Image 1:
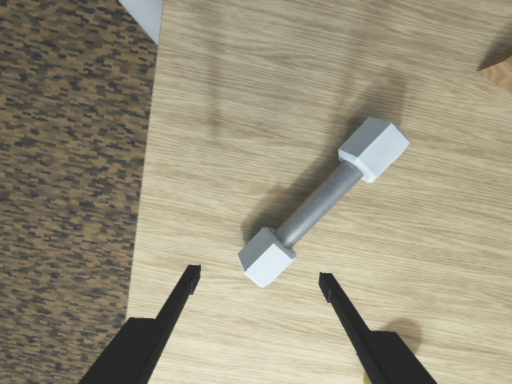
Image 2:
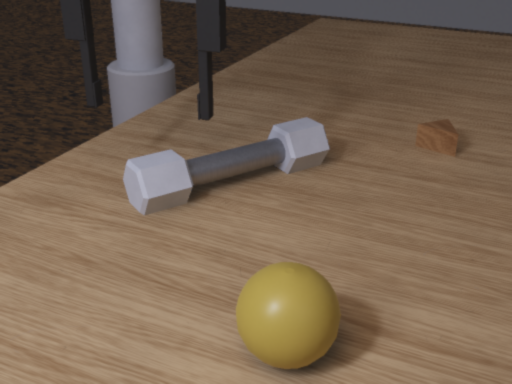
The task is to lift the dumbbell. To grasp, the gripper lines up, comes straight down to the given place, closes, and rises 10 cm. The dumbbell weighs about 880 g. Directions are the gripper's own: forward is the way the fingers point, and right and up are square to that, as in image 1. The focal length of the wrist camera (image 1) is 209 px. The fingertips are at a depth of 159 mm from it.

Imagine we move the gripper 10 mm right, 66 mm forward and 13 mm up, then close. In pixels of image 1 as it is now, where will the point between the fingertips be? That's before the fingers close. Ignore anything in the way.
[268, 229]

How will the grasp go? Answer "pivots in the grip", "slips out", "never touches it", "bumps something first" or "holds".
pivots in the grip
